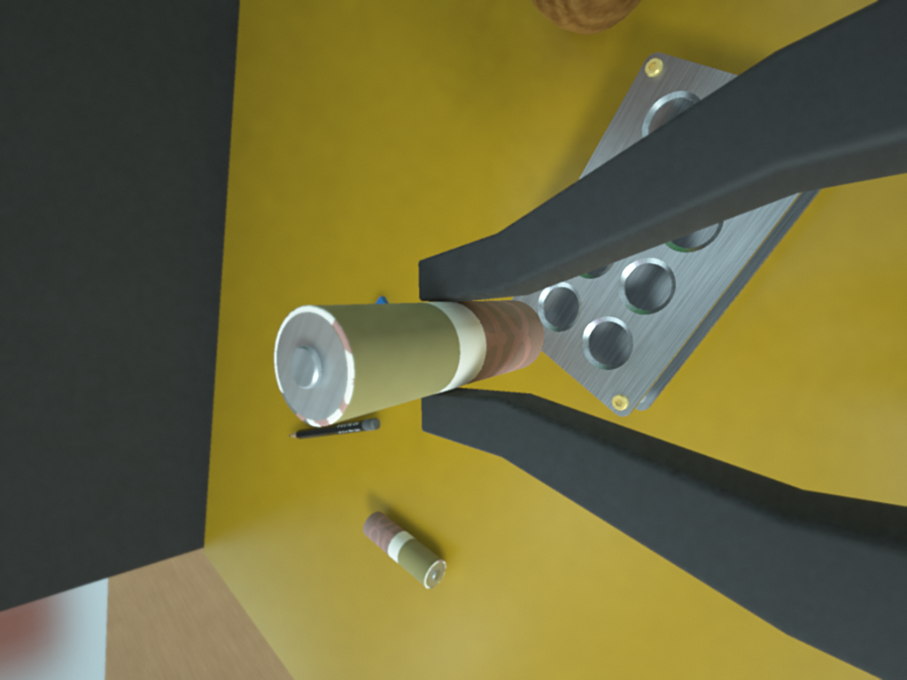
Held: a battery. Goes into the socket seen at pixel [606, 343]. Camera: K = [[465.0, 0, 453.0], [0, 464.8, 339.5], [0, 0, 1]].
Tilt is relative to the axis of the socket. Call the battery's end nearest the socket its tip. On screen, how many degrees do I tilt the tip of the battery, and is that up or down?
4°, down

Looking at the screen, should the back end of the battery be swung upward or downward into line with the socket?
upward

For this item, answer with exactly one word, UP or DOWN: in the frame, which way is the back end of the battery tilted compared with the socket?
DOWN

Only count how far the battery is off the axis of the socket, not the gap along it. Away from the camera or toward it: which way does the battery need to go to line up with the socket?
away

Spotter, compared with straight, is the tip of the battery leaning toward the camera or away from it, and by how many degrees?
Away from the camera, 8°

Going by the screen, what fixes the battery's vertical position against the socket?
Bring it lower
